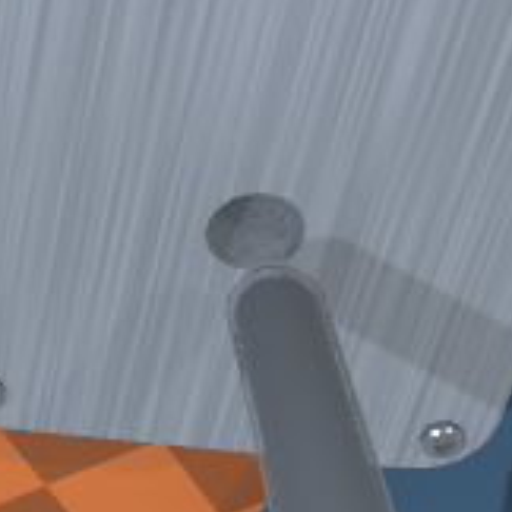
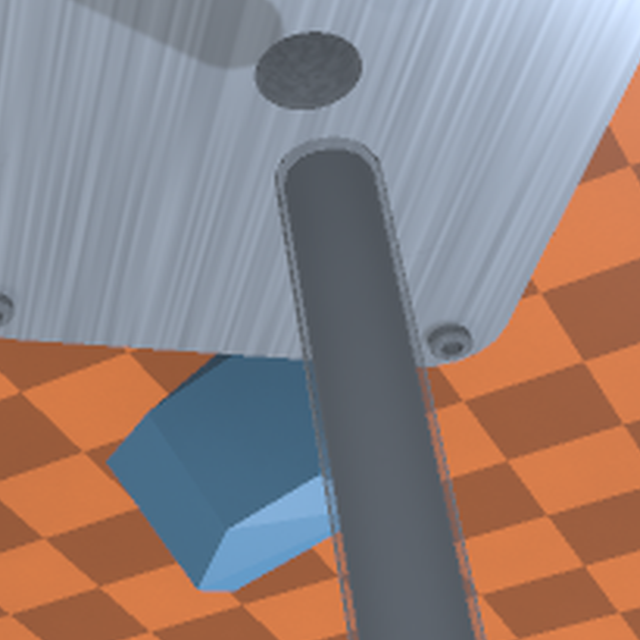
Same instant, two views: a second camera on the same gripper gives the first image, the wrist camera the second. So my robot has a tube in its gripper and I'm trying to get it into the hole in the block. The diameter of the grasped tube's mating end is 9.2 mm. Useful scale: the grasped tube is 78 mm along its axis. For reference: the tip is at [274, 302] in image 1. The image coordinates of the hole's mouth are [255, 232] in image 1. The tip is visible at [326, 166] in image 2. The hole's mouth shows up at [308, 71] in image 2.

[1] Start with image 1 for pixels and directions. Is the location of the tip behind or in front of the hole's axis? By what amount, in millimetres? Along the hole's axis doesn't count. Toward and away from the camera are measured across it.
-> in front, 1 mm
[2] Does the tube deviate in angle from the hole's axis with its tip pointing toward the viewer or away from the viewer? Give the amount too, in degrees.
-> away, 7°
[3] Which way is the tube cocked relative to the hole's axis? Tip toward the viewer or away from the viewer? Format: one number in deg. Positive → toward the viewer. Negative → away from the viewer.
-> -7
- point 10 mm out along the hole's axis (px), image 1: [271, 300]
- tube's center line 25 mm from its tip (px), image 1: [324, 487]
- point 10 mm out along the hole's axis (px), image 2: [325, 150]
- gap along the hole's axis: 11 mm
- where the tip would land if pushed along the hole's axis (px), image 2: [307, 78]
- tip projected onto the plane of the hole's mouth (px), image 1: [255, 226]
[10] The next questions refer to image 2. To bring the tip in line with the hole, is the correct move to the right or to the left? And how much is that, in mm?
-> 0 mm
